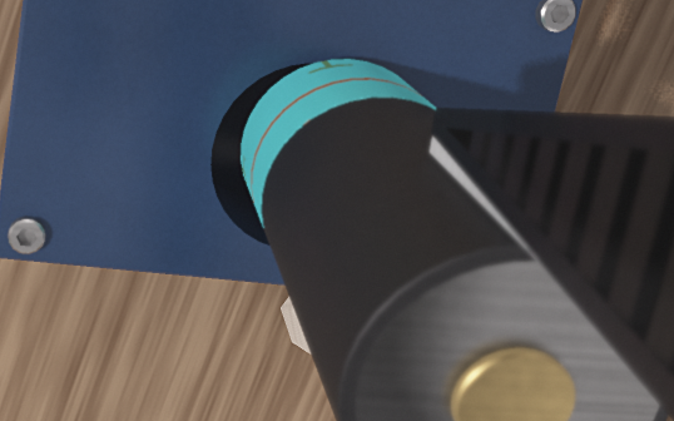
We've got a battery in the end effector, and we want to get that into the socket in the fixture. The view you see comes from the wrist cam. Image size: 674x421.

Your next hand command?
Tilt the battery's back end 5° to the right and 6° toward the top of the picture, pivoting on its leading end. Move the battery 4 mm to the left and 2 mm toward the bottom of the picture. Then slide it straight in.

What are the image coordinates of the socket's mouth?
x=307, y=159

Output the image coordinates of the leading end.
x=335, y=149

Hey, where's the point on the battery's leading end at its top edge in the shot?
x=343, y=58

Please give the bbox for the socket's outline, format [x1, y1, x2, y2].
[211, 63, 401, 250]

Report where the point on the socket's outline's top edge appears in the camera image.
x=312, y=63

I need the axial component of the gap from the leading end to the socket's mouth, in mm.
2 mm

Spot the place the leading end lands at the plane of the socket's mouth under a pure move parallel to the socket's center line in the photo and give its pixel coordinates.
x=330, y=145

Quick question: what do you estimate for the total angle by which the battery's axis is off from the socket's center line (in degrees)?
7°
